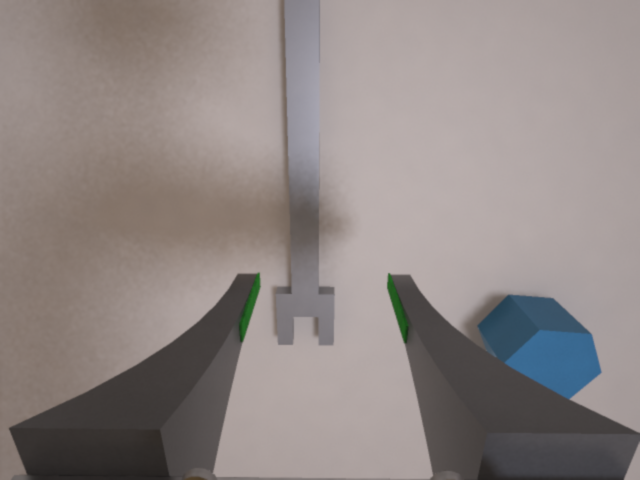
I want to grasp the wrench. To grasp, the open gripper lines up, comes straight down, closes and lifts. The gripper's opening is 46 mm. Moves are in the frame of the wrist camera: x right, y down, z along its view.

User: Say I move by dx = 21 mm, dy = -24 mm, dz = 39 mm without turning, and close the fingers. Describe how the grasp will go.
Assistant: A finger hits the wrench on the way in.
